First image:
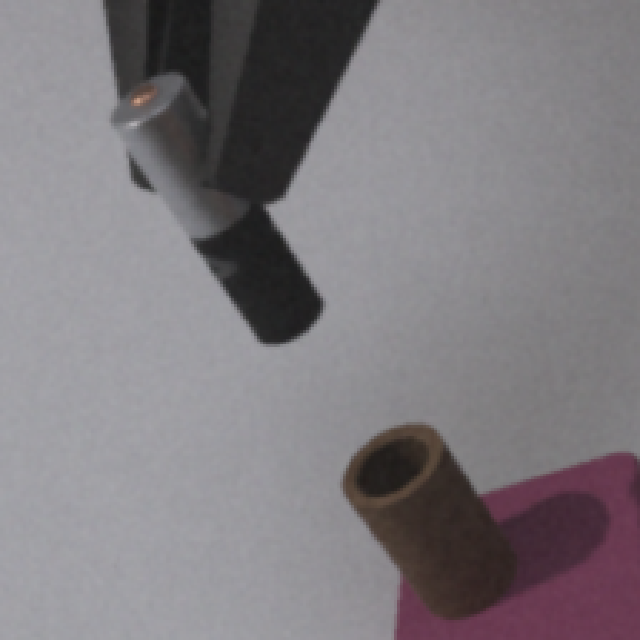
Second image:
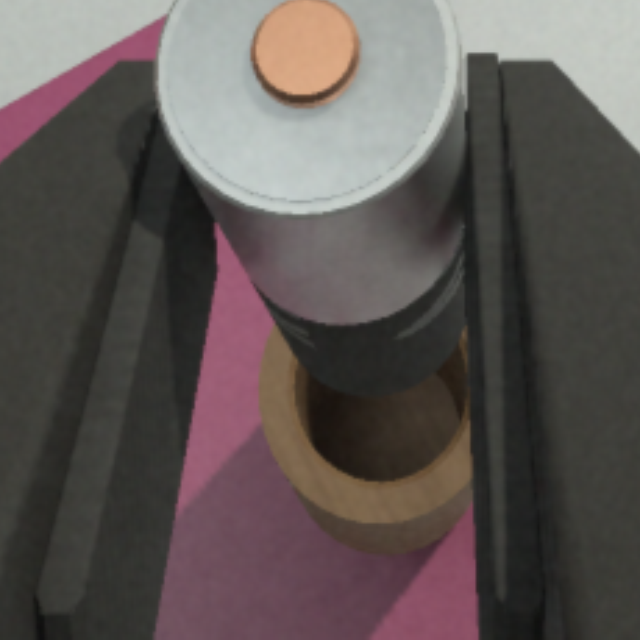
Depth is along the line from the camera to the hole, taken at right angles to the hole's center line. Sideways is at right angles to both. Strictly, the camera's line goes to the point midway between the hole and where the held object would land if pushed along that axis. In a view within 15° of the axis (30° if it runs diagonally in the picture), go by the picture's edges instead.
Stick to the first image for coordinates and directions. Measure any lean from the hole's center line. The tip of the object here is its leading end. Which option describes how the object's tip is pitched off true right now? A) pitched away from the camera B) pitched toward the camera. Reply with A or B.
A

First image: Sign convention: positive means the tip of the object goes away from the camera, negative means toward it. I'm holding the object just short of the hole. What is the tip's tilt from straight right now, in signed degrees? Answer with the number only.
2
